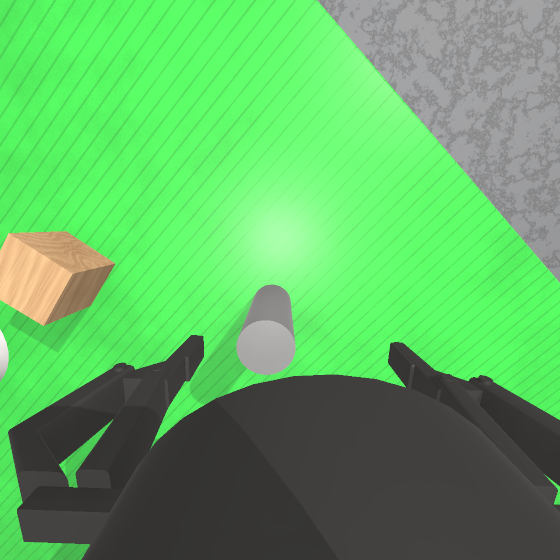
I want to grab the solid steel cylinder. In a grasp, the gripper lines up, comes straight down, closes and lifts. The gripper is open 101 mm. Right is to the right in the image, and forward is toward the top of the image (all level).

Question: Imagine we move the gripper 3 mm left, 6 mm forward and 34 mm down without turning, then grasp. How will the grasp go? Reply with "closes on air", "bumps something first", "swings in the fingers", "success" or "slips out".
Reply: success
